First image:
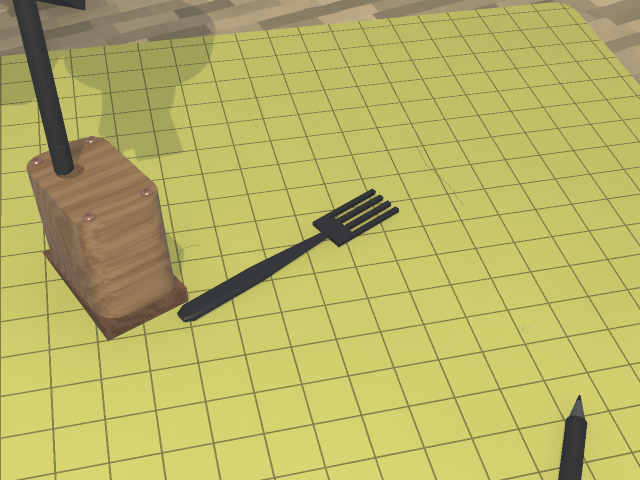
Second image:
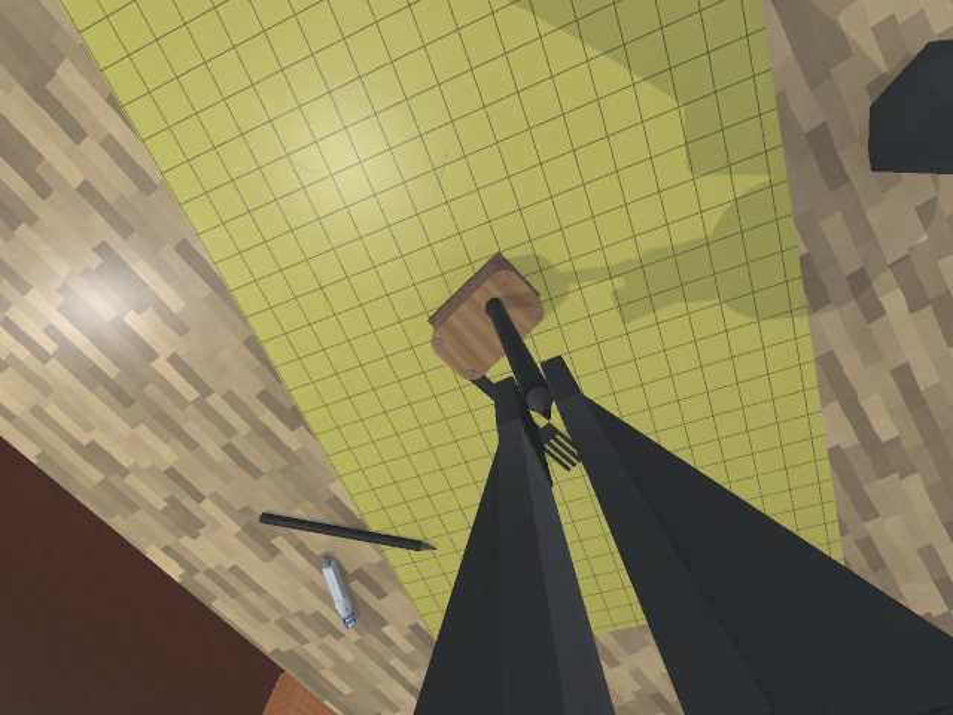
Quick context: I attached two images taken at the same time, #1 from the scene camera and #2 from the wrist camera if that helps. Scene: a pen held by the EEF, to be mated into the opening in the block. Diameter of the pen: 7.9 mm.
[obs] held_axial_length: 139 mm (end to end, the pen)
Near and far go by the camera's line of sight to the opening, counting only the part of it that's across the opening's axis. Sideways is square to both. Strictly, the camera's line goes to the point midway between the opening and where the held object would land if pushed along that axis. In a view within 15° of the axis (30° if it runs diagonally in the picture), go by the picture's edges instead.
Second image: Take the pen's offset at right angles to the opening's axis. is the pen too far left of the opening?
yes
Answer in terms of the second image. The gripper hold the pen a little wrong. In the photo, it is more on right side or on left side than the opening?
Left side
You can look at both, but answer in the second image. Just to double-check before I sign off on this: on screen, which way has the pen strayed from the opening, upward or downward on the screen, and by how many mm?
Upward, 2 mm
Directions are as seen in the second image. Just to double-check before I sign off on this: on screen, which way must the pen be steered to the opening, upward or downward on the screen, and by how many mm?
Downward, 2 mm
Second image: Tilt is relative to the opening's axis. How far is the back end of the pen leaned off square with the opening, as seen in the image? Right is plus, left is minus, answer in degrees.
2°
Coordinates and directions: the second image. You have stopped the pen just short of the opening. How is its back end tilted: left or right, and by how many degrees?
Right, 2°
